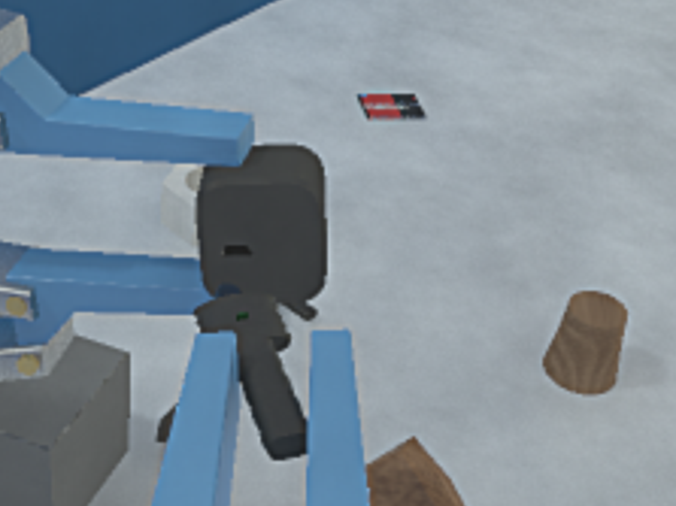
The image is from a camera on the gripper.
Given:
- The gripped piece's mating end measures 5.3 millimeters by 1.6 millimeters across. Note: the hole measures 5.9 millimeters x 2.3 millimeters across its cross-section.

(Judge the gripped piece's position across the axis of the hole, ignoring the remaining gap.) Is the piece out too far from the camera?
No
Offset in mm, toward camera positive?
8 mm
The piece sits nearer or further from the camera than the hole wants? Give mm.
Nearer, 8 mm.
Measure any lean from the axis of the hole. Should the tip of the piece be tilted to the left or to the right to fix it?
The tip should be tilted to the right.
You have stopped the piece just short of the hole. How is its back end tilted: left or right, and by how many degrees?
Right, 17°
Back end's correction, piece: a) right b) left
b
